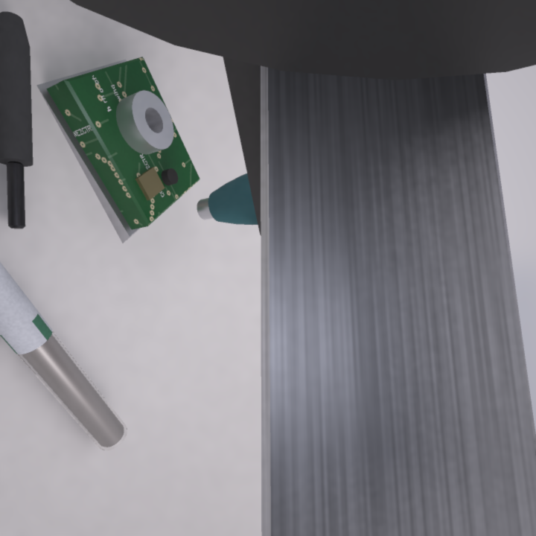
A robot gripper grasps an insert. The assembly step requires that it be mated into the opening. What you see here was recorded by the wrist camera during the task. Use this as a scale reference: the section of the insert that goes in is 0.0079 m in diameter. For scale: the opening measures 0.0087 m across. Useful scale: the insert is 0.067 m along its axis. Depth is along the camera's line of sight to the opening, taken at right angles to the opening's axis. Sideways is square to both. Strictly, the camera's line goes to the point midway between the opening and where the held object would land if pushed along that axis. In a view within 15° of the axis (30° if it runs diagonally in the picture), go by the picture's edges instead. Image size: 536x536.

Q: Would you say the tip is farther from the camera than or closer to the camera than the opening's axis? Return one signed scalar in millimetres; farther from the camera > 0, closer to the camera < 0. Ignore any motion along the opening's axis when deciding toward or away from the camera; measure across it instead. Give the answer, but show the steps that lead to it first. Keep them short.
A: Tip at (203, 209), opening at (154, 120)
Gap along the axis ≈ 5.8 mm
Pushed straight in, it lands at (191, 212)
Its miss has a component of 5.1 px farther from the camera
Scale that way ≈ 1.69 px/mm
Offset = 5.1 / 1.69 = 3.0 mm
So: 3.0

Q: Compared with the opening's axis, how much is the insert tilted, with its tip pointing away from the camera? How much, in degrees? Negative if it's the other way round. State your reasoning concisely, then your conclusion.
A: If it were straight, the insert would be seen about 55° from end-on
It's seen about 55° from end-on
Its tail end leans 55 - 55 = 0°
So: 0

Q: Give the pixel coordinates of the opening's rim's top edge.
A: (149, 107)

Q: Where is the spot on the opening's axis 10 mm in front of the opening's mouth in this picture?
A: (176, 112)

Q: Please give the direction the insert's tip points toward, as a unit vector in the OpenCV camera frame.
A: [-0.88, 0.10, 0.46]
